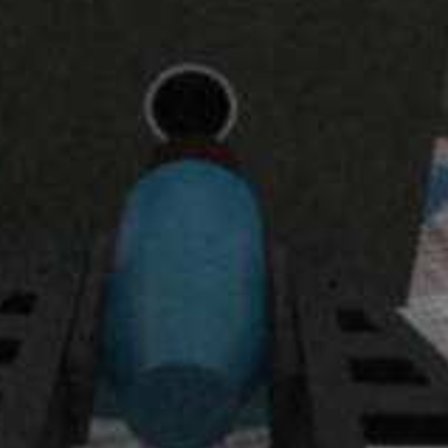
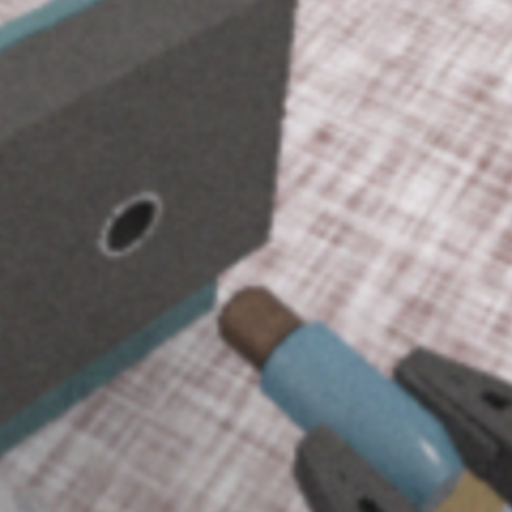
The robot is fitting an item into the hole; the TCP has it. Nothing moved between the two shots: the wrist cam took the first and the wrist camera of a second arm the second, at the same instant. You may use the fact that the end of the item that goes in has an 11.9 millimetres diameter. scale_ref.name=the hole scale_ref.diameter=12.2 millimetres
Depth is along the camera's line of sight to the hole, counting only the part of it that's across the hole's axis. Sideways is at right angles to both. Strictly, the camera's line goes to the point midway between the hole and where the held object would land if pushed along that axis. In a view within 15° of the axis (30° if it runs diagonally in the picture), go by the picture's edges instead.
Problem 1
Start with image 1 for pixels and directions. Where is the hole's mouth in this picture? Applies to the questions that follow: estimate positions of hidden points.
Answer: (190, 107)
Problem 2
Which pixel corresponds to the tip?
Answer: (193, 170)
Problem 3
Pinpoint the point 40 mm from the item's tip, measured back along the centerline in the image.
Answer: (183, 360)
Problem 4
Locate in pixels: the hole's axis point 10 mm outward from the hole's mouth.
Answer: (189, 134)
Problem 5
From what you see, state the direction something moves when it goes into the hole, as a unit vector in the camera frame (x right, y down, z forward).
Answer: [0.05, -0.46, 0.88]
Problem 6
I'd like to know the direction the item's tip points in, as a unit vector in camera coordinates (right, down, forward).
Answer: [0.05, -0.46, 0.88]
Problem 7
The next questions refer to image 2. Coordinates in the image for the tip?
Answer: (236, 306)
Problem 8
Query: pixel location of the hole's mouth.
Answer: (131, 225)
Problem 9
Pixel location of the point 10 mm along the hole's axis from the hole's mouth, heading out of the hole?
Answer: (166, 257)
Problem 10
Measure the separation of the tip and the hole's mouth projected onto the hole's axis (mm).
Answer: 27 mm
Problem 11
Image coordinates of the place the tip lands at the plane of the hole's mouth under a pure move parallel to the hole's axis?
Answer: (134, 213)
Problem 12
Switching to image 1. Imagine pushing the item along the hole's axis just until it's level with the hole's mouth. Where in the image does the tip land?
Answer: (197, 92)
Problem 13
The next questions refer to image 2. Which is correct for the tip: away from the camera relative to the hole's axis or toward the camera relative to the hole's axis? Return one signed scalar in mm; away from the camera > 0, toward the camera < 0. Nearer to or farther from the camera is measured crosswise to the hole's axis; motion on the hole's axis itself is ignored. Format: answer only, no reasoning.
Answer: -2
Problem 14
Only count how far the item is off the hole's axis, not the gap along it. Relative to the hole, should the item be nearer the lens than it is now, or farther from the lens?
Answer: Farther
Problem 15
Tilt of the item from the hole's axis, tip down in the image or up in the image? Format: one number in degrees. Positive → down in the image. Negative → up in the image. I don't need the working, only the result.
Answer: 0
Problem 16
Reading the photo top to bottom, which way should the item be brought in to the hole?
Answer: Toward the bottom
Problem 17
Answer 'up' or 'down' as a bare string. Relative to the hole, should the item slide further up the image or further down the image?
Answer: down
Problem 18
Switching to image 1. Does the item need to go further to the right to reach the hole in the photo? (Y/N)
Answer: N
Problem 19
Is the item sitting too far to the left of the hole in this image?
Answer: No
